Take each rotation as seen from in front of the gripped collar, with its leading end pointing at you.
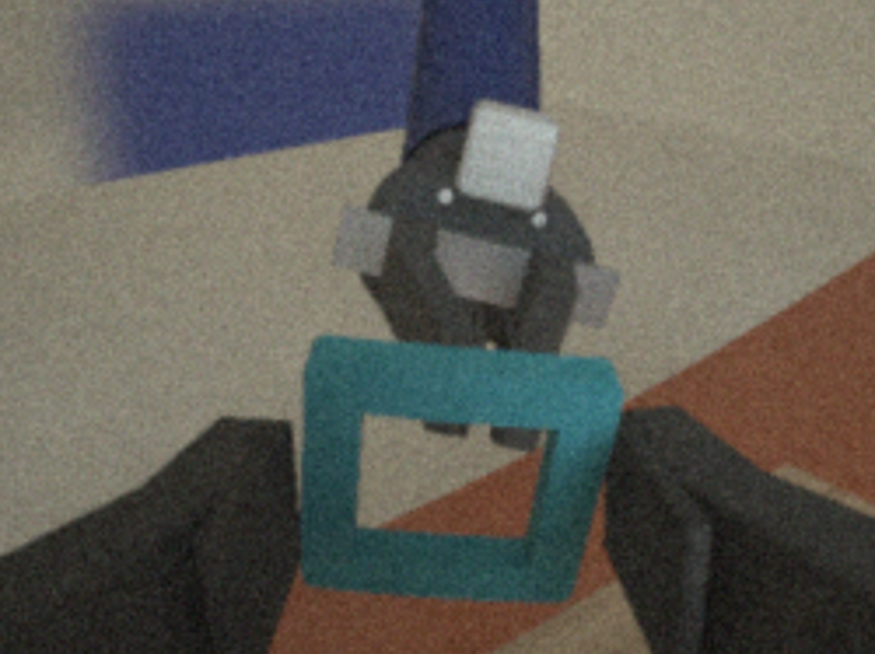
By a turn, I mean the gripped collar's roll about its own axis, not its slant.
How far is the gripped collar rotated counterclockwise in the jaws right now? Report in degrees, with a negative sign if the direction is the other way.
7
